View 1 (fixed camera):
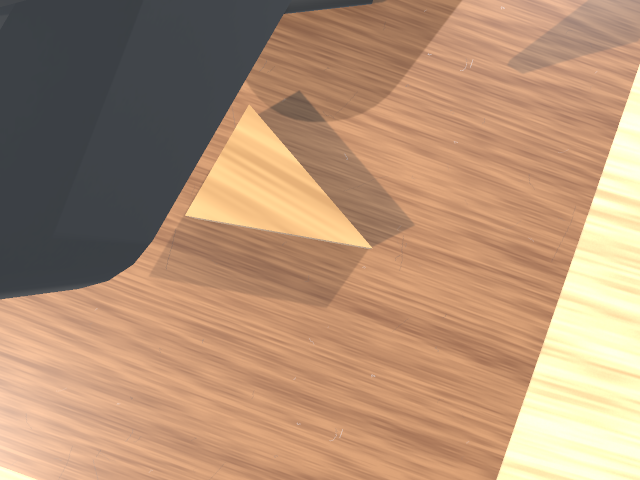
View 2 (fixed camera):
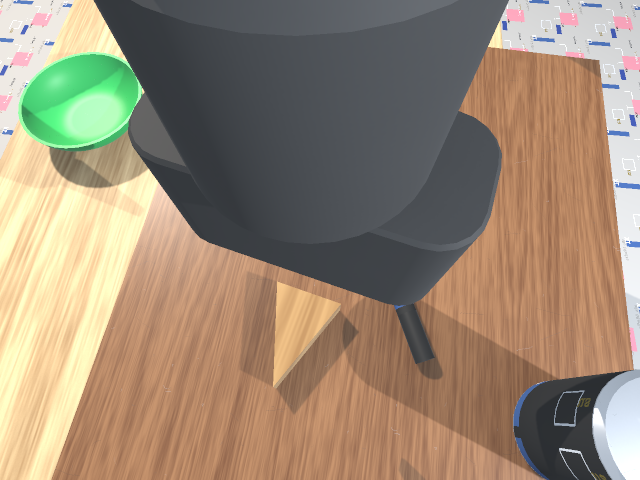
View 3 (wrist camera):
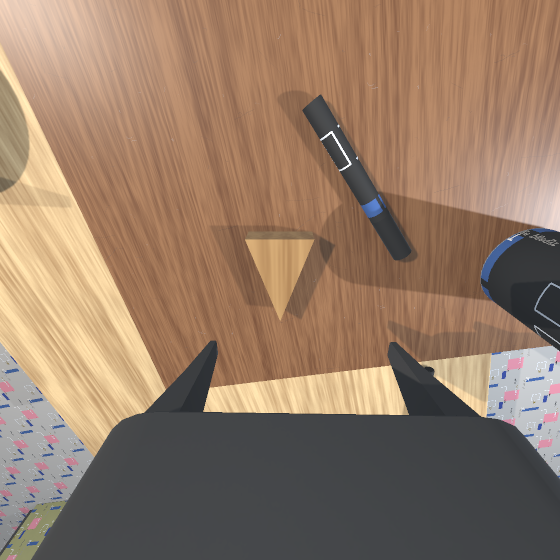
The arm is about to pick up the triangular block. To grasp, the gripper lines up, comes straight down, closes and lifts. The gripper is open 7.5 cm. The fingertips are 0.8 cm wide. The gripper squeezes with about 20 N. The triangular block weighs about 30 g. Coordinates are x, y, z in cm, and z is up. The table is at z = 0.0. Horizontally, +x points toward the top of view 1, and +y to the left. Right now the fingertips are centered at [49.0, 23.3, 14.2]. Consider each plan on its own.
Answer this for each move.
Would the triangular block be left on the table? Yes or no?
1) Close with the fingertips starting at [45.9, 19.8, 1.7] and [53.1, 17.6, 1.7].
Yes
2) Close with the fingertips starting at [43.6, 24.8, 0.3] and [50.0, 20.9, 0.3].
No
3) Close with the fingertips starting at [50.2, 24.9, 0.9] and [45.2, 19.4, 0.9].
Yes
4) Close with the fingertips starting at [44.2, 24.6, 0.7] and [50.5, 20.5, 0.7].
No
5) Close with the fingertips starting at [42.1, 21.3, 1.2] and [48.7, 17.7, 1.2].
No
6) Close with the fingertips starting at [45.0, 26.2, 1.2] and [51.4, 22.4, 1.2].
No
